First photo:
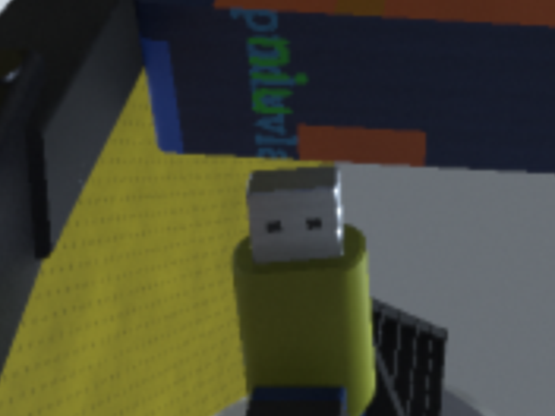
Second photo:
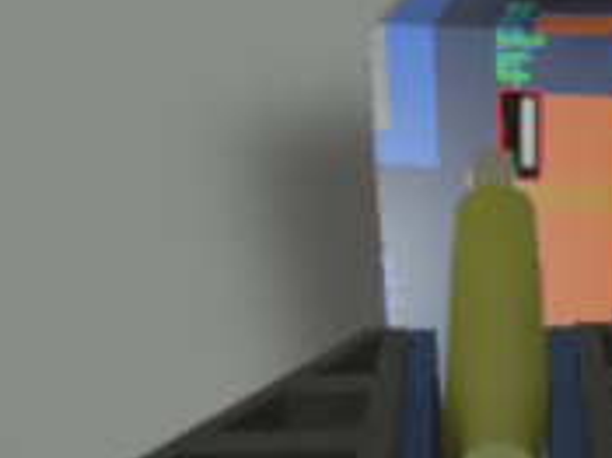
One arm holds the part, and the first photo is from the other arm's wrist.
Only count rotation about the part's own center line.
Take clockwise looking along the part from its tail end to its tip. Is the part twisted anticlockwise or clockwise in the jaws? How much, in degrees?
5.9 degrees clockwise
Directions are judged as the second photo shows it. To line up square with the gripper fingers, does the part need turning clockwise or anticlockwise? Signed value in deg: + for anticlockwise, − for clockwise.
5.9
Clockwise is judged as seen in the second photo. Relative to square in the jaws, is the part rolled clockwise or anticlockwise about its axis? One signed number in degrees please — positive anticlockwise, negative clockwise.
-5.9
